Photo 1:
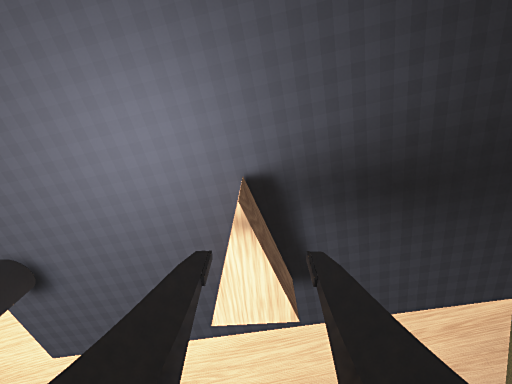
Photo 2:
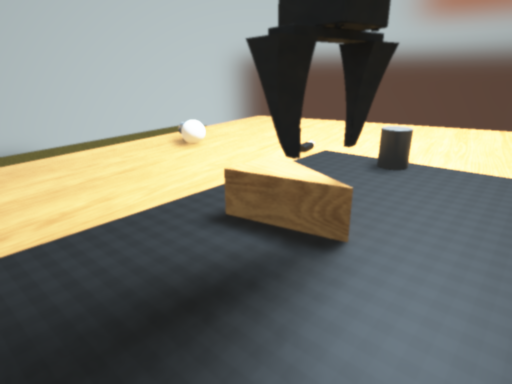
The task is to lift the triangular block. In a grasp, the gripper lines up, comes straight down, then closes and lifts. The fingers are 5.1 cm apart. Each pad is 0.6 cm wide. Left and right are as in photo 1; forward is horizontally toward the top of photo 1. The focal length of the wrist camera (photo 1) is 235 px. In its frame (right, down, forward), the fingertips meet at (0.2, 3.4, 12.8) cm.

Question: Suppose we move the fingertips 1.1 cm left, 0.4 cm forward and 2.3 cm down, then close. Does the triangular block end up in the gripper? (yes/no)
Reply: no
